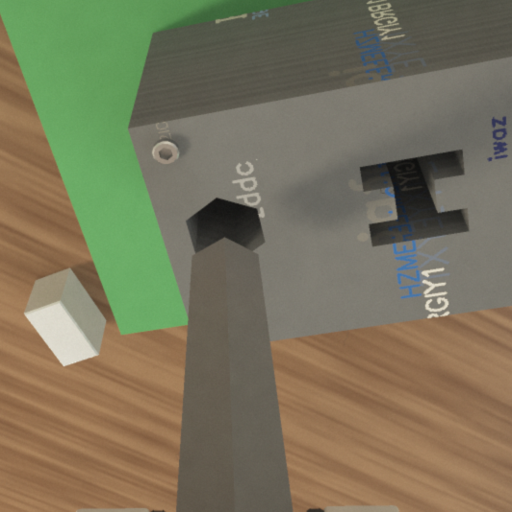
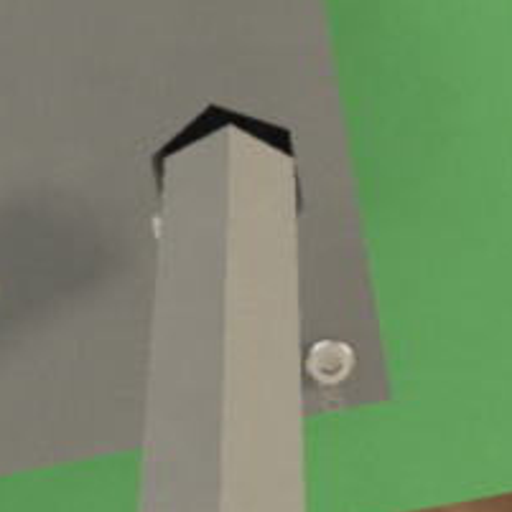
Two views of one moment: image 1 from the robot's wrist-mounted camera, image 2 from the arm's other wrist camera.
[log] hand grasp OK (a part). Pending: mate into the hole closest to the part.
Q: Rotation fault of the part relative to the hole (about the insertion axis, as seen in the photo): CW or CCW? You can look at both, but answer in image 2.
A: CW
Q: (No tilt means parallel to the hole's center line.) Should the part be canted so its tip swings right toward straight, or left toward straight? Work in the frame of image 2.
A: Left
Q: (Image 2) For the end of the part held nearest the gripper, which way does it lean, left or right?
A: left
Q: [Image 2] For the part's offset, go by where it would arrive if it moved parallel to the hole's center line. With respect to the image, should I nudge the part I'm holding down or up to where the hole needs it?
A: down
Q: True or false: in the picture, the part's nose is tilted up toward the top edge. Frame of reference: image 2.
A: True
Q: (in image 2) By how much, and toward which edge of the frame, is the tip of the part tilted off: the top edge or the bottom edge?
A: 13.6° toward the top edge
